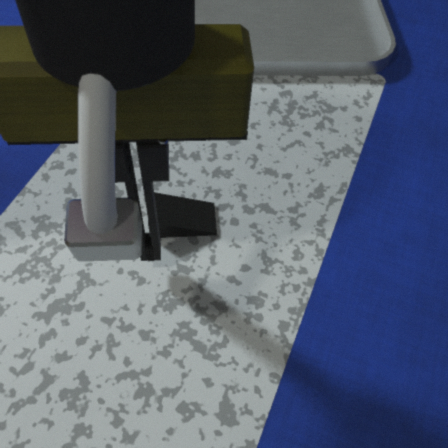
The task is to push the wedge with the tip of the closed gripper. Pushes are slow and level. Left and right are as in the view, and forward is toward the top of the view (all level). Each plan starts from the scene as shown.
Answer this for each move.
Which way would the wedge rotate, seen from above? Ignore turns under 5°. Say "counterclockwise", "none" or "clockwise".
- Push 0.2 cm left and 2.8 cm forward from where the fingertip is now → clockwise
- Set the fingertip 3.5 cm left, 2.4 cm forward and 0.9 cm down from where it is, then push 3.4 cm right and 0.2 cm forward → counterclockwise
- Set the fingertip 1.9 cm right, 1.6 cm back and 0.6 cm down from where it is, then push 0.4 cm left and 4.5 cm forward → none
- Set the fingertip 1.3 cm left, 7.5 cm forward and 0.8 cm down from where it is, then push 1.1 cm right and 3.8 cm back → counterclockwise
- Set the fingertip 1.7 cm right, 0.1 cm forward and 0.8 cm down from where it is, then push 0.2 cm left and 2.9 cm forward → none
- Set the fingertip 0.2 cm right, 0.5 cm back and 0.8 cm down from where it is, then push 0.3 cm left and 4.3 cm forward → clockwise
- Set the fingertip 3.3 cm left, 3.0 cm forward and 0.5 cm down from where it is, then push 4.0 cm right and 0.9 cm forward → none
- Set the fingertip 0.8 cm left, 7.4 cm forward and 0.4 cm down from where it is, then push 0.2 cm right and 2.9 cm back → counterclockwise
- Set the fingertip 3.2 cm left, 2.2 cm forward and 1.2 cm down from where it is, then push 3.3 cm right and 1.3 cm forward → none
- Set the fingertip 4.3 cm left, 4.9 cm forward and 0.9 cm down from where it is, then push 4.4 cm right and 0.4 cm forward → clockwise
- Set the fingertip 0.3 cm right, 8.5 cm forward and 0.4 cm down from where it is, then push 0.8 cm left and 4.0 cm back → counterclockwise
